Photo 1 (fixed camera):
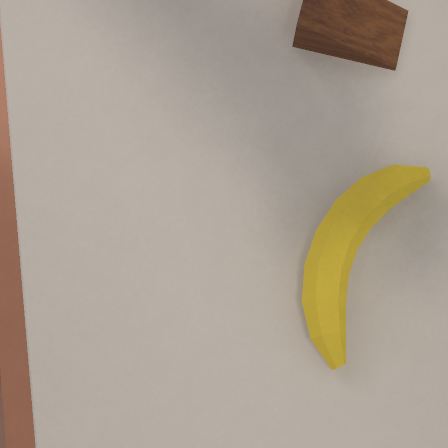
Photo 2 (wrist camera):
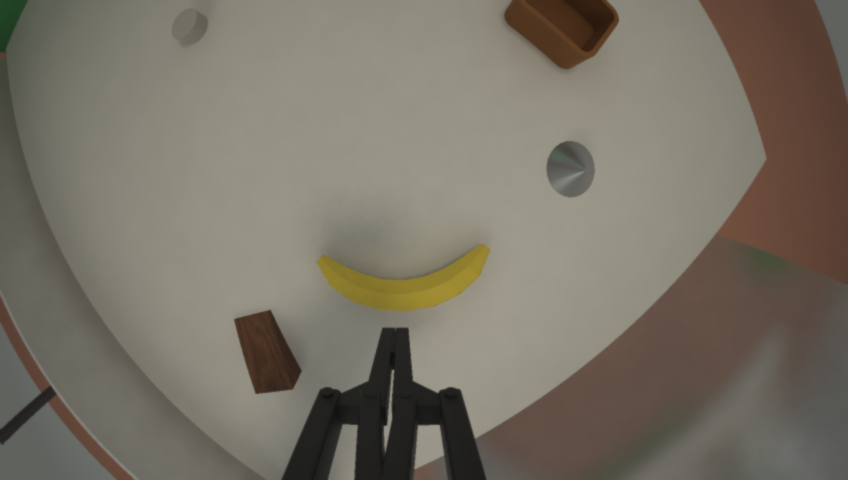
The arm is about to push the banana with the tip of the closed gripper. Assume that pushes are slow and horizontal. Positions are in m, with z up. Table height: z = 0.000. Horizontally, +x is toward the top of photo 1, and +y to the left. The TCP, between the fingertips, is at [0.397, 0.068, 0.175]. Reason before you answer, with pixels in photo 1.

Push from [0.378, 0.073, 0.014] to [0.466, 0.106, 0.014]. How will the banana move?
Center of mass: [348, 245]
Path: [389, 296] to [340, 185]
Looking along the push, its line passes 0.013 m right of the center of mass.
Pushing on the right turns it counterclockwise.
Answer: It slides, and turns counterclockwise by about 20° (seen from above).
